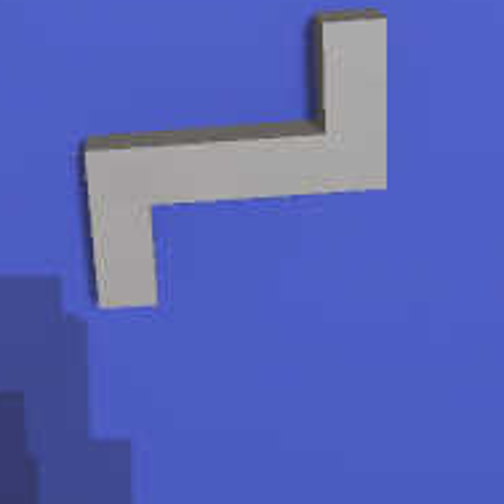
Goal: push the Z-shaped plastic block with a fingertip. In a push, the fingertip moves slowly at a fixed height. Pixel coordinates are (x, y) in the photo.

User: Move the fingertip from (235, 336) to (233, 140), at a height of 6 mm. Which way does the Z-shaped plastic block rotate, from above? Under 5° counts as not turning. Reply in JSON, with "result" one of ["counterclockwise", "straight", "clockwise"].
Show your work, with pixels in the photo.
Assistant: In the photo, it goes mostly up.
The center of mass is at (234, 161).
The push's line passes through the center of mass.
Pushing up, through the center of mass, slides it with almost no turn.
Answer: {"result": "straight"}
